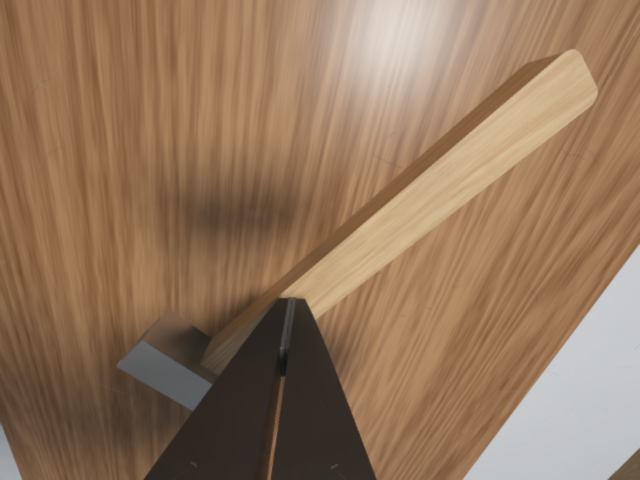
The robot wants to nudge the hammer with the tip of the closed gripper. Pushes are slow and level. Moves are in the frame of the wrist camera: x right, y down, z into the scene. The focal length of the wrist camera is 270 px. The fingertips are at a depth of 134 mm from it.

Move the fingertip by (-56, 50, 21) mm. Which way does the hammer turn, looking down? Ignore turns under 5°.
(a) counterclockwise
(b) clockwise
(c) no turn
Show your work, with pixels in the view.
The push goes from (292, 309) to (197, 387).
In the view, it goes mostly left.
The center of mass is at (218, 360). Projected to the push's height, it's at (212, 373).
The push's line passes through the center of mass.
Pushing left, through the center of mass, slides it with almost no turn.
Answer: c

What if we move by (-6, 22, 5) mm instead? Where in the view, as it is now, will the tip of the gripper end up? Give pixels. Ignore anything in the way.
(281, 349)

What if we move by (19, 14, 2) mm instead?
(330, 337)
